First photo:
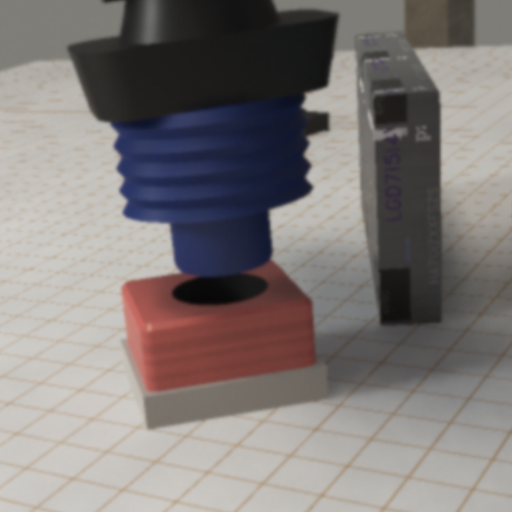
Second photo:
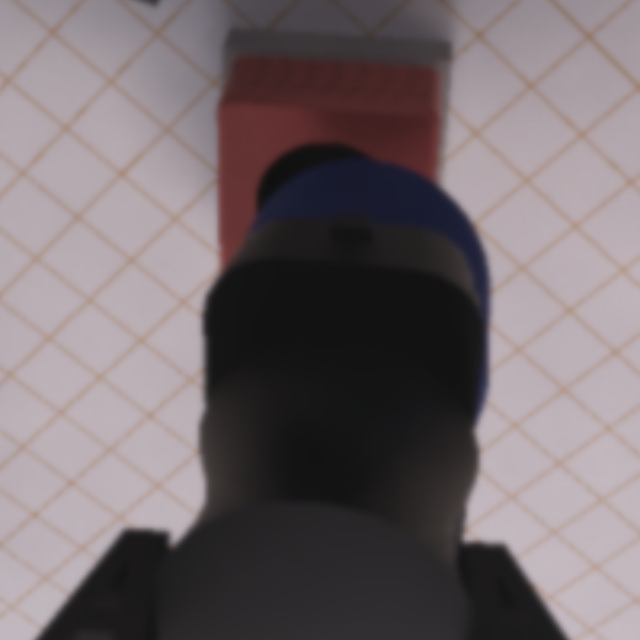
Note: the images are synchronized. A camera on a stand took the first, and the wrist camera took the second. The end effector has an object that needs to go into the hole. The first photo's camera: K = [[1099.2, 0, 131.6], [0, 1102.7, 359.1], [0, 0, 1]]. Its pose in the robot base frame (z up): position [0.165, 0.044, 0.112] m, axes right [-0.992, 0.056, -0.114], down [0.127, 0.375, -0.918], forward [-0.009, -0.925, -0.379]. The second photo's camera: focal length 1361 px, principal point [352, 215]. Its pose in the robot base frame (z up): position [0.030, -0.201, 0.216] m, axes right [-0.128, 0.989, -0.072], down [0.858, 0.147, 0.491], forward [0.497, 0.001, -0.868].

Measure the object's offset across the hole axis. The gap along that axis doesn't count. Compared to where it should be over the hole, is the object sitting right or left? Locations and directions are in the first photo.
right

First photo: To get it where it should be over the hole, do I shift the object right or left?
left

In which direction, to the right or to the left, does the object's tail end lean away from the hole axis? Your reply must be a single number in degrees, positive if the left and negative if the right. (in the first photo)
+1

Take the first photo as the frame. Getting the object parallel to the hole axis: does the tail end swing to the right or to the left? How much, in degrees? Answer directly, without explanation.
1° right

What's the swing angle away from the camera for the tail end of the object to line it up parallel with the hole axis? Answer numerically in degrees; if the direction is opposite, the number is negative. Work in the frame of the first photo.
-1

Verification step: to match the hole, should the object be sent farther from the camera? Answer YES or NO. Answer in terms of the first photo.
YES

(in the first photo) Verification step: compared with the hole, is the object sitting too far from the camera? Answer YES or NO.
NO

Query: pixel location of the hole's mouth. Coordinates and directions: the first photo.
[219, 288]

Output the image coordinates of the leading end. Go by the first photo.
[223, 261]

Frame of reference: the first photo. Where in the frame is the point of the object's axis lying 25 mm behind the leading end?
[212, 153]

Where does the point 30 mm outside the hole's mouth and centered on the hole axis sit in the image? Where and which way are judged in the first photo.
[208, 165]

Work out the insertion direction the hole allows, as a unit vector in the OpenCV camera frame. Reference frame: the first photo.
[0.11, 0.92, 0.38]

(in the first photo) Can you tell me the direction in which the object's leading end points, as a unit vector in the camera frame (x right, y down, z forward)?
[0.13, 0.92, 0.36]

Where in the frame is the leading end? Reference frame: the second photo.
[371, 238]

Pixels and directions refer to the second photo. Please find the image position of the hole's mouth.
[326, 206]

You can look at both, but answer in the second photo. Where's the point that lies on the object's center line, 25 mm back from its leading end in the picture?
[357, 330]

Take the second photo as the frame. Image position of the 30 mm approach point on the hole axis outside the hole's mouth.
[308, 308]

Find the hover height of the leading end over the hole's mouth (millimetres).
9.2

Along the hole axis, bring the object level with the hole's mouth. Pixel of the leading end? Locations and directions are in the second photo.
[375, 209]

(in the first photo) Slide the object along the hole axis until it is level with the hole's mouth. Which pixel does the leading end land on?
[227, 298]

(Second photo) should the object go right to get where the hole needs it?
no

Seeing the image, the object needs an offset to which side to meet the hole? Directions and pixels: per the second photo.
The left
